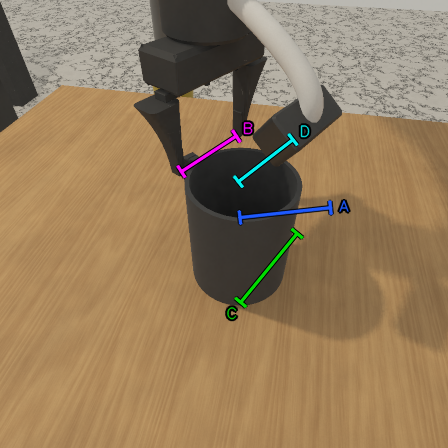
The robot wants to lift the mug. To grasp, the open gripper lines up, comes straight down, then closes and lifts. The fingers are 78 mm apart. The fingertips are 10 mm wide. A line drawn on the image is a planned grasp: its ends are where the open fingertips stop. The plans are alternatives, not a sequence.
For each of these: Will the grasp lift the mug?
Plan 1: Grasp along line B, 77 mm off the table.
No
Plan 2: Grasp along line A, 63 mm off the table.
Yes
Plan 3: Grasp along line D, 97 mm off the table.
Yes
